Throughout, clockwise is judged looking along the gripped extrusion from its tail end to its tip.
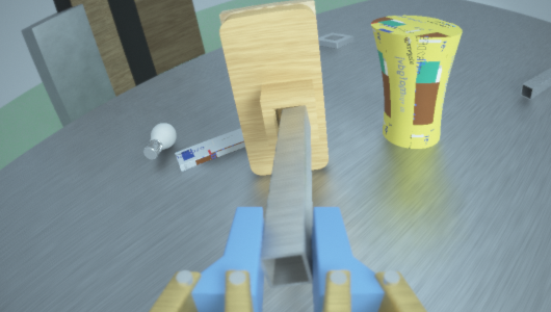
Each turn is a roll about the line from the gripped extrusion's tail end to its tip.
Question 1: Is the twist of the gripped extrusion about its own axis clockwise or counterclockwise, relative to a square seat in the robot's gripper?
Counterclockwise
